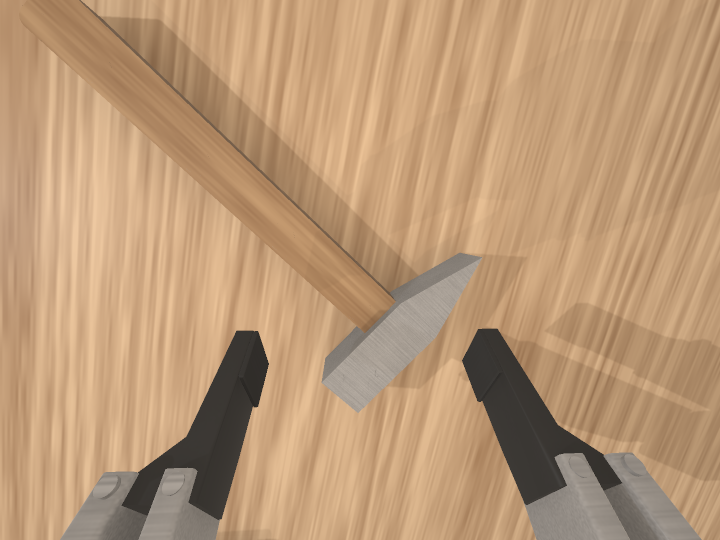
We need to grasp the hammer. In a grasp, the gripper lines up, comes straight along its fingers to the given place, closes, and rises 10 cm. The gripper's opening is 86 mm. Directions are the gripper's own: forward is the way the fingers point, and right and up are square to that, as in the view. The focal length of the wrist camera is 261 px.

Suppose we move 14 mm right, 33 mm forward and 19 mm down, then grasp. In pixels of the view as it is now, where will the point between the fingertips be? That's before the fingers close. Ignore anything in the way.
[387, 316]

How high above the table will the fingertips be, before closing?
16 mm

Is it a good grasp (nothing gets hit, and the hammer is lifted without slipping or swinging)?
No

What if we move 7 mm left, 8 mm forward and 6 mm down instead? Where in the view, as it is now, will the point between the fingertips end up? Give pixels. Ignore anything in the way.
[352, 338]

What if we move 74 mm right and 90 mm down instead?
[473, 427]

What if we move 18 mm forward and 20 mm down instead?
[364, 341]

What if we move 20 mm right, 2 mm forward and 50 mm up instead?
[441, 244]

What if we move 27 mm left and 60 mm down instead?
[314, 411]

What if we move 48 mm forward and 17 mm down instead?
[361, 295]

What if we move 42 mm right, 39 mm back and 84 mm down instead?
[444, 508]
